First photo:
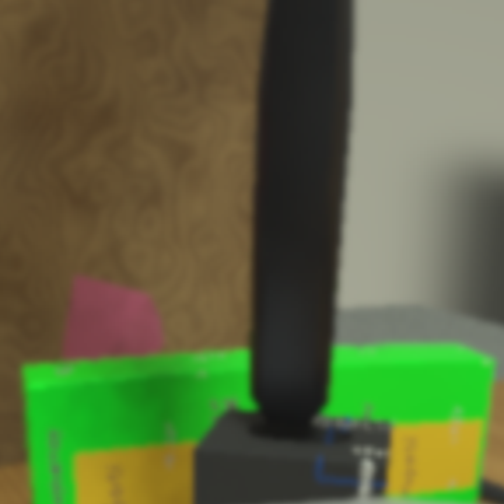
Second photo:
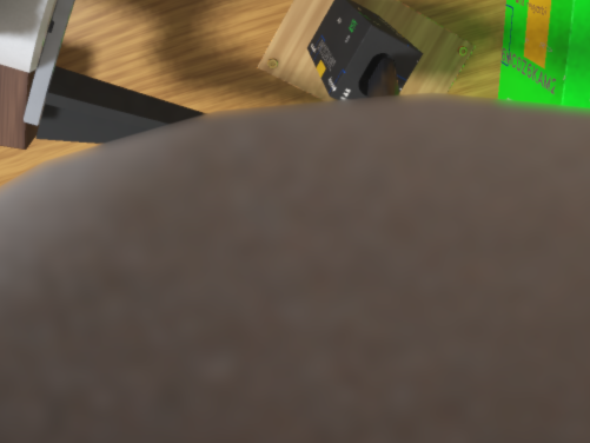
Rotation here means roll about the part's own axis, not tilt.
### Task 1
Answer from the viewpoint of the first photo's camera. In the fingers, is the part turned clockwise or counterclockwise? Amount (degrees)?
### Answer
Clockwise, 30°
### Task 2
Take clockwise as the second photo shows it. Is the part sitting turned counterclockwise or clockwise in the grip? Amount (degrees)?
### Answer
Clockwise, 30°
